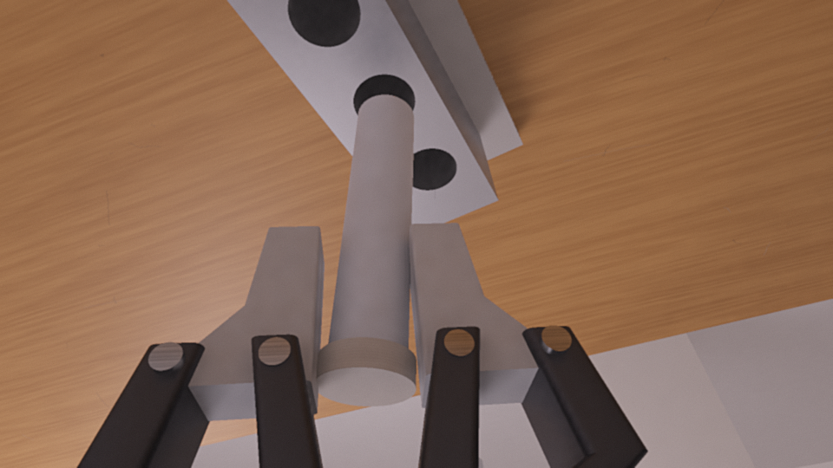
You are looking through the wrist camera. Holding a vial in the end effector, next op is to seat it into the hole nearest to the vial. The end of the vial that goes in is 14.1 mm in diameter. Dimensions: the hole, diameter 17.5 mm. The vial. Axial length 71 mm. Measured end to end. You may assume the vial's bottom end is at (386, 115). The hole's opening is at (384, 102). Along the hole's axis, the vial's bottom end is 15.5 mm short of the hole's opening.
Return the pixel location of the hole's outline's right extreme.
(415, 100)

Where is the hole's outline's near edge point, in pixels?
(382, 74)

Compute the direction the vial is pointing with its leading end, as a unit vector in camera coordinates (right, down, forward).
[0.01, -0.78, 0.62]

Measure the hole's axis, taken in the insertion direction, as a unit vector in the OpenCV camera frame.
[-0.09, -0.73, 0.68]

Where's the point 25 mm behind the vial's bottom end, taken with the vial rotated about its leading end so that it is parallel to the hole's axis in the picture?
(391, 181)

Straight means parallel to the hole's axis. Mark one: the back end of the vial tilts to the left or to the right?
left

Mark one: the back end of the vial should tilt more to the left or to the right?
right

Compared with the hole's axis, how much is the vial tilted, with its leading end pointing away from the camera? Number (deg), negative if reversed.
-4

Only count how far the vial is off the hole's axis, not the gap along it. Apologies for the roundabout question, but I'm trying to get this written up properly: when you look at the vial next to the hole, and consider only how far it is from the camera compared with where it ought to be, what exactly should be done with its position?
Move it farther from the camera

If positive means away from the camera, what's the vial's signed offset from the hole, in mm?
-6 mm

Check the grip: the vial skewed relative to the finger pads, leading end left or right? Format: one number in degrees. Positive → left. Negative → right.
-5
